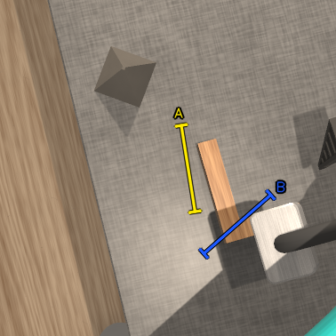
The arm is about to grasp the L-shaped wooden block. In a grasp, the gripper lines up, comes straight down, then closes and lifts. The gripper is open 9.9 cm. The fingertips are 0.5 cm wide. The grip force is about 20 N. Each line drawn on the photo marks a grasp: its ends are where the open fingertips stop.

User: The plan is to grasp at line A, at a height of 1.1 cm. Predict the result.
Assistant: The fingers miss it, and close on air.
